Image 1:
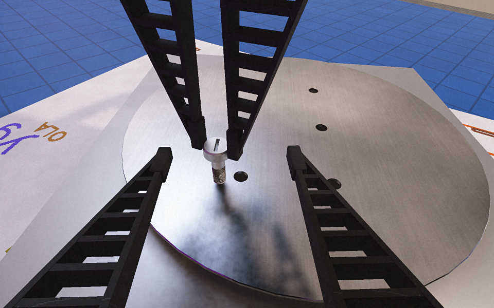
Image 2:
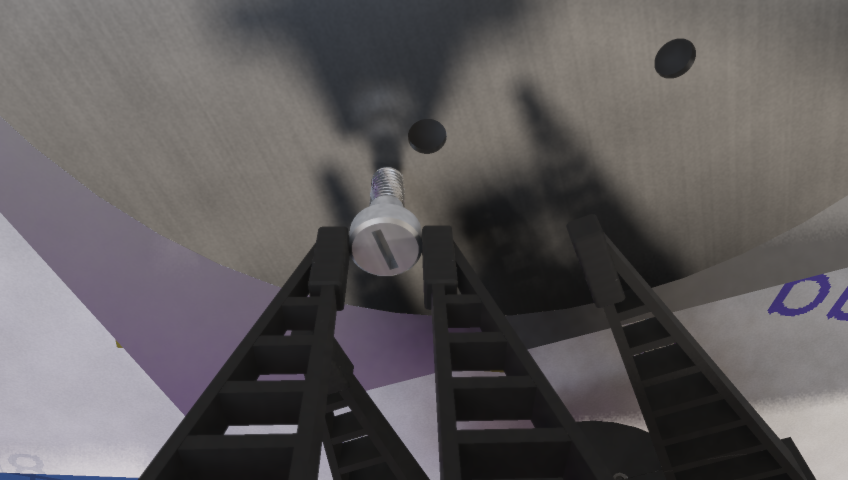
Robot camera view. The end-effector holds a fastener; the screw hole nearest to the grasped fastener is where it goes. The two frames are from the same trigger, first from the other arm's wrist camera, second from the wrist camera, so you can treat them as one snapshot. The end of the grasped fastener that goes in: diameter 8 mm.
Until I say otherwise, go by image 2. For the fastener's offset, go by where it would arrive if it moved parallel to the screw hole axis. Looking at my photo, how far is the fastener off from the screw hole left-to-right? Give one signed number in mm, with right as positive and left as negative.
-9.9 mm
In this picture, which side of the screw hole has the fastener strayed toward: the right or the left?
It has strayed toward the left.
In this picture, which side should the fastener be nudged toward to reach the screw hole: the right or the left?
It should be nudged toward the right.
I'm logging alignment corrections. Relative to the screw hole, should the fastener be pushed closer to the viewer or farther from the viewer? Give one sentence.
It should be pushed closer to the viewer.
